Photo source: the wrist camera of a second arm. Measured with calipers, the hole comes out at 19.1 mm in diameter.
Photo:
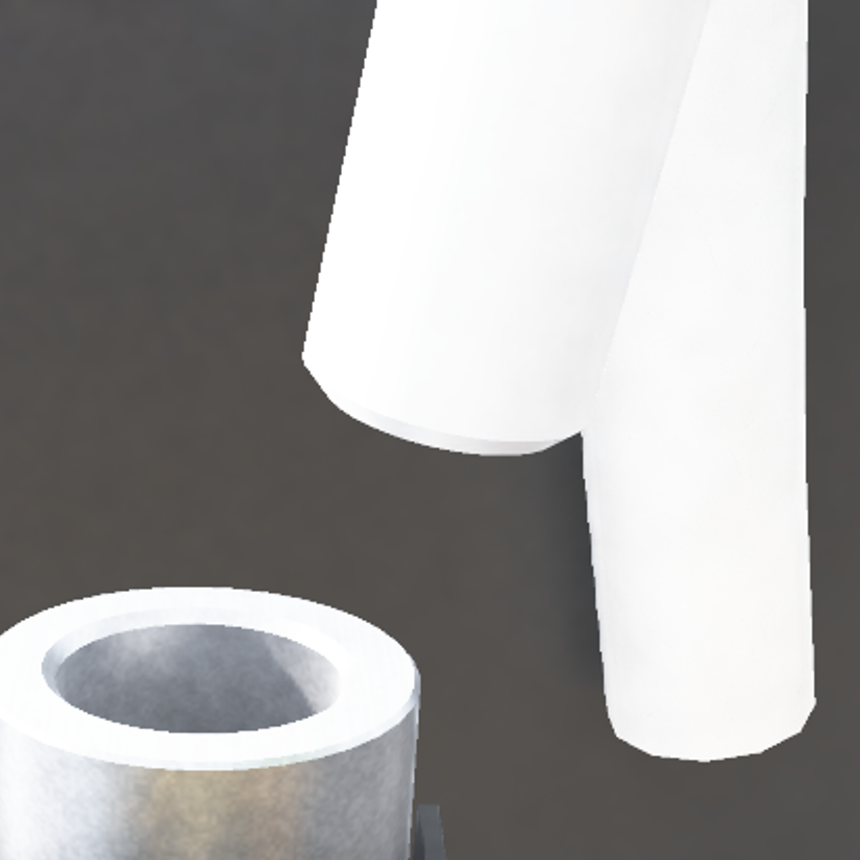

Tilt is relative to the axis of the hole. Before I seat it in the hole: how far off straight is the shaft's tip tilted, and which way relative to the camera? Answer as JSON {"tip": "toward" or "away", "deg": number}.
{"tip": "away", "deg": 3}
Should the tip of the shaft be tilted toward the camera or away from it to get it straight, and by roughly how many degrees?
Toward the camera, 3°
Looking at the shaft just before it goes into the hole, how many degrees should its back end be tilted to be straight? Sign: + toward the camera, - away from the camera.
-3°
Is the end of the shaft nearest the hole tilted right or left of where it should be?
left
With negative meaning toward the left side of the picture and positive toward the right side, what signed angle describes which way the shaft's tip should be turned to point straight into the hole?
+10°
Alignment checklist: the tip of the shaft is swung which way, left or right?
left
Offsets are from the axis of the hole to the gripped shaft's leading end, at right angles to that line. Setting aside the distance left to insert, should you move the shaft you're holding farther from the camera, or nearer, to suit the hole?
Farther
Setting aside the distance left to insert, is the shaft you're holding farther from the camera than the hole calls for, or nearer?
Nearer
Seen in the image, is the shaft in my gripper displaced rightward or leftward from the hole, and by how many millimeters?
Rightward, 14.7 mm
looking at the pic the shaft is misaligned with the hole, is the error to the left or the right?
to the right
